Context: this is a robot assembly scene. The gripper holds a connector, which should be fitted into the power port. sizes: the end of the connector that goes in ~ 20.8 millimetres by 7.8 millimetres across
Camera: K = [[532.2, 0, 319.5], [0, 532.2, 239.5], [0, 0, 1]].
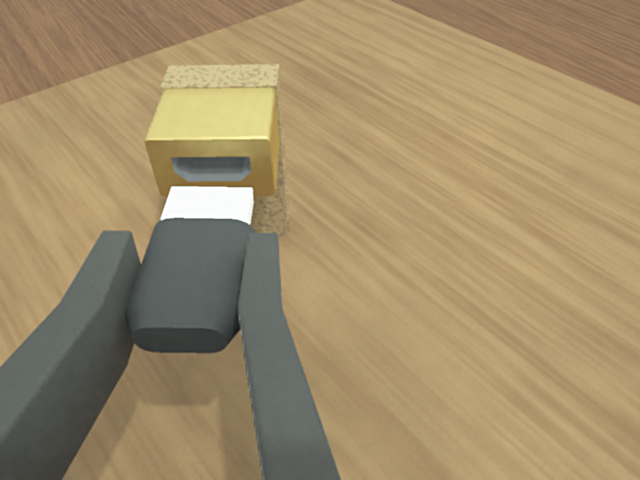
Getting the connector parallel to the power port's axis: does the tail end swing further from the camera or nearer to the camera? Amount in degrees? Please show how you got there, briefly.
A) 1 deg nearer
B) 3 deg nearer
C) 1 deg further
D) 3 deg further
If it were straight, the connector would be seen about 42° from end-on
It's seen about 39° from end-on
Its tail end leans 42 - 39 = 3° nearer to the camera, so its tip points further from the camera
=> D

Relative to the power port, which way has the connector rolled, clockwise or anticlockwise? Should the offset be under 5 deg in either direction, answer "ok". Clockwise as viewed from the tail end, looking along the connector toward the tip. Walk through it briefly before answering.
Across its tip, its midline runs from (174, 198) to (253, 199)
Matched to the power port, that would run from (174, 199) to (253, 198)
So it's rolled about 2° clockwise
=> ok

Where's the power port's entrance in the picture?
(212, 169)

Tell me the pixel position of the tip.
(214, 198)

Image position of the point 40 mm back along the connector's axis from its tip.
(185, 316)

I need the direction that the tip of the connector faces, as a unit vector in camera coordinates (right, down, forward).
[0.00, -0.68, 0.74]

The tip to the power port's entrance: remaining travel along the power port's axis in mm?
11.0 mm

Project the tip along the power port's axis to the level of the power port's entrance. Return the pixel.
(219, 172)
